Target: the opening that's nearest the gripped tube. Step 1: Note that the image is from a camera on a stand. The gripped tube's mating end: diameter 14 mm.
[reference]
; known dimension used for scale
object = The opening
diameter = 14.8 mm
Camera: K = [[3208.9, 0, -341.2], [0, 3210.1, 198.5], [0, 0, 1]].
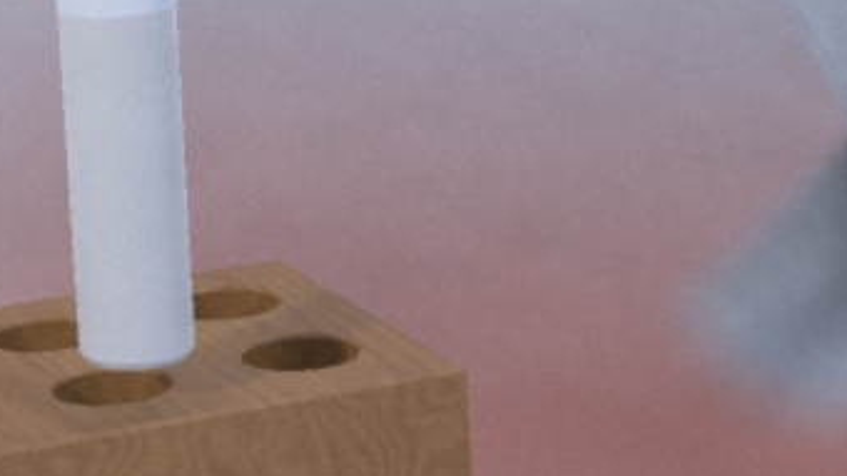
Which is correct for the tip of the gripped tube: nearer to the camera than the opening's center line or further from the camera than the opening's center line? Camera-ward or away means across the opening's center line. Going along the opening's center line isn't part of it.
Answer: Nearer
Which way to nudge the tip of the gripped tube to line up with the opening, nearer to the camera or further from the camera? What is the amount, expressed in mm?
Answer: Further, 7.8 mm
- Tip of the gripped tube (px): (137,353)
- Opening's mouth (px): (111,385)
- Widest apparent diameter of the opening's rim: 118 px
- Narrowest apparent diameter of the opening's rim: 36 px
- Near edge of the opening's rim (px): (112,404)
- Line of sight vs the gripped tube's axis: 72 deg
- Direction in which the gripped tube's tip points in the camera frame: [0.09, 0.96, 0.25]
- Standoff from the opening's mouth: 6.4 mm
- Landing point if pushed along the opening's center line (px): (141,403)
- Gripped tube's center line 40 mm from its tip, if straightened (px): (111,35)
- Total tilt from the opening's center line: 1 deg
